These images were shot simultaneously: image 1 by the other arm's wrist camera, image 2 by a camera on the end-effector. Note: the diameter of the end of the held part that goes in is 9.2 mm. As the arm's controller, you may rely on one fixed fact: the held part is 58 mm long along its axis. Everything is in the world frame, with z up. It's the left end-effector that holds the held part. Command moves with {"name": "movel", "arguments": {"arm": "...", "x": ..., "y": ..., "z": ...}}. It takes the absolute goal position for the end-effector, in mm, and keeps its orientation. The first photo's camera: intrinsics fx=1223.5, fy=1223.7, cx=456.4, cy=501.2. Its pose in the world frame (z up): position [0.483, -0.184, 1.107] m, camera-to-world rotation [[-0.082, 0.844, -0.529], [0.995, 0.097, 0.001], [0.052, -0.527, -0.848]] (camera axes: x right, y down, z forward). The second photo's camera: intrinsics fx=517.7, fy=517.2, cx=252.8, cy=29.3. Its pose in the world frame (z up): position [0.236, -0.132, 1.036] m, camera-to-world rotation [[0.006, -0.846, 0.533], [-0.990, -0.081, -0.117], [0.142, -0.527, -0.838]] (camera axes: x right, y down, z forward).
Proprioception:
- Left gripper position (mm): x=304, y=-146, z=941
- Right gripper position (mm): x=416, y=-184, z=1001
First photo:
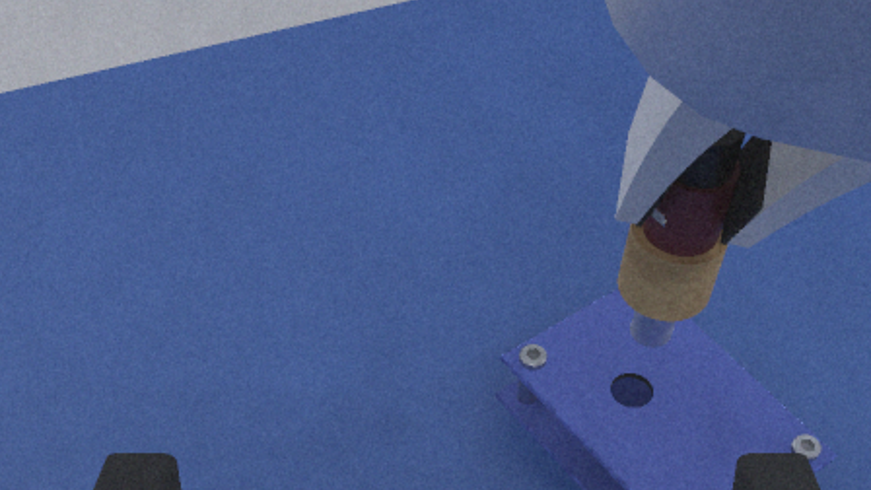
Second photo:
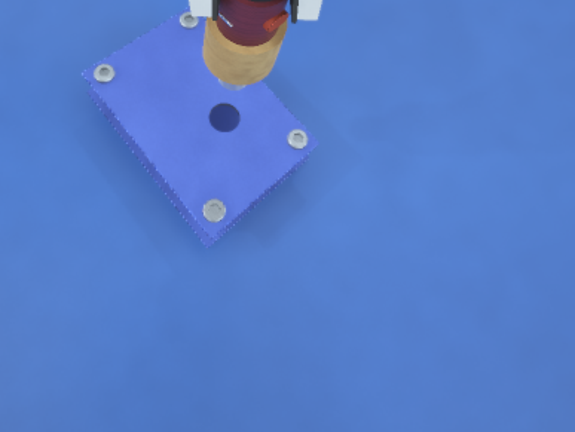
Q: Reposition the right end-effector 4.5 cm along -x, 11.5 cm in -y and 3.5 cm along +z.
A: {"name": "movel", "arguments": {"arm": "right", "x": 371, "y": -299, "z": 1036}}
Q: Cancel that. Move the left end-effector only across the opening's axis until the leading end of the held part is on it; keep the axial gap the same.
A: {"name": "movel", "arguments": {"arm": "left", "x": 301, "y": -146, "z": 941}}
